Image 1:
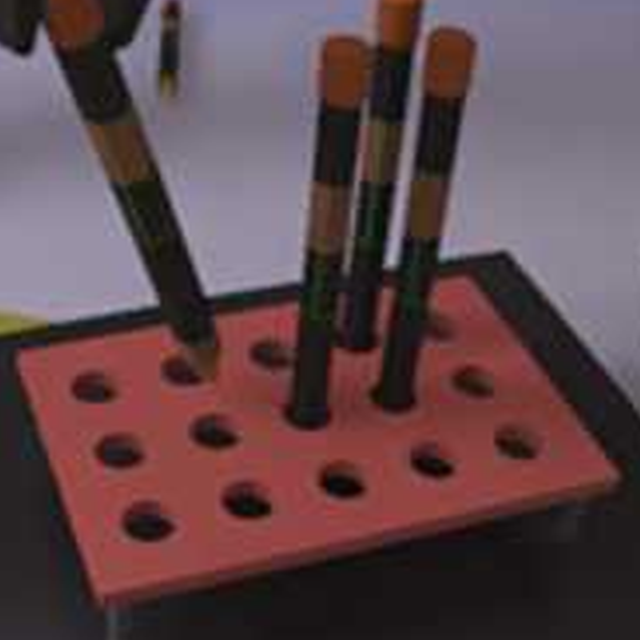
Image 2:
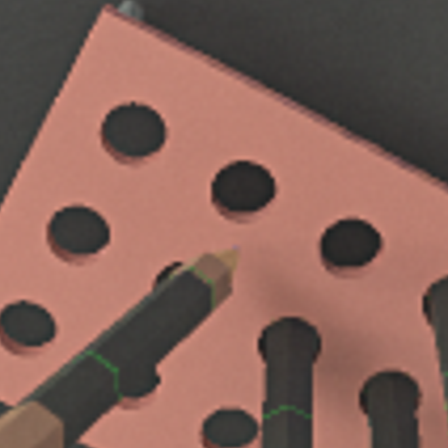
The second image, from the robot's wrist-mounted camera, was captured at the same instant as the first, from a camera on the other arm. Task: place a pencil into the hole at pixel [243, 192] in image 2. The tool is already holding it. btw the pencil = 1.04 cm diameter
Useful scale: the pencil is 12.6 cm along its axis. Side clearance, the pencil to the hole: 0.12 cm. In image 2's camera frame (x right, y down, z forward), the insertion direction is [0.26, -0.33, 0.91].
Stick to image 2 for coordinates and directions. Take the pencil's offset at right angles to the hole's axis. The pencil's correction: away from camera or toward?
Toward the camera.
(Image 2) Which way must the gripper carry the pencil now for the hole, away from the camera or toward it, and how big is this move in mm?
Toward the camera, 11.0 mm.
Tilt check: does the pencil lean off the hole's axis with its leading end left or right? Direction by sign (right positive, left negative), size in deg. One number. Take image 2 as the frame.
20.2
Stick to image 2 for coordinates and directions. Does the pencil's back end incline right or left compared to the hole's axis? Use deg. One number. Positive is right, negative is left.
-20.2
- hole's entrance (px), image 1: [186, 370]
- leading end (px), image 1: [216, 386]
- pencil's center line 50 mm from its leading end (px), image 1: [166, 257]
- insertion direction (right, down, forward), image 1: [0.01, 0.68, 0.73]
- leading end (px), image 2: [239, 249]
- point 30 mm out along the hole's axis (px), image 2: [238, 256]
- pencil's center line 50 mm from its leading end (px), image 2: [122, 355]
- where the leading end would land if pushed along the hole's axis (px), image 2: [239, 245]
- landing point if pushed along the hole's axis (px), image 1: [215, 392]
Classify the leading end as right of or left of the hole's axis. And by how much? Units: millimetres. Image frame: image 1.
right, 7.7 mm
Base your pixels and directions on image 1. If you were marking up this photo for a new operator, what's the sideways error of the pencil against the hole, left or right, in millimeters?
Right, 7.7 mm
